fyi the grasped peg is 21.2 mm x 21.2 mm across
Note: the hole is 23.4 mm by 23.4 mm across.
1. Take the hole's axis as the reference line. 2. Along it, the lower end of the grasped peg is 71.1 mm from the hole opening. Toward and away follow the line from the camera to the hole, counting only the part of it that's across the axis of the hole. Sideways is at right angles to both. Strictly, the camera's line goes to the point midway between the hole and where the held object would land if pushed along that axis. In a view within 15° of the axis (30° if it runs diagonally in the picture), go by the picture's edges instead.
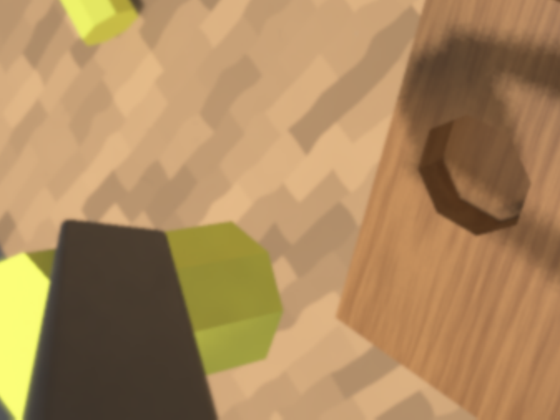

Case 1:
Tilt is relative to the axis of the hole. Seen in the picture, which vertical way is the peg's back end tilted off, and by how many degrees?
Up, 10°
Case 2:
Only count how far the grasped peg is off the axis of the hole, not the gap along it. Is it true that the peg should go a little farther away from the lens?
No
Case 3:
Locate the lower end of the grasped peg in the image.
(230, 293)
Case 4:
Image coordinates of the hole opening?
(472, 175)
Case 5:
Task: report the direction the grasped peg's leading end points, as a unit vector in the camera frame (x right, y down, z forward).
[0.77, 0.01, 0.64]
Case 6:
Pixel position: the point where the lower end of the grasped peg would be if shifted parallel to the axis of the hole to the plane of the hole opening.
(464, 179)
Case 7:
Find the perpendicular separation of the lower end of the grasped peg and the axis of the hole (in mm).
2 mm
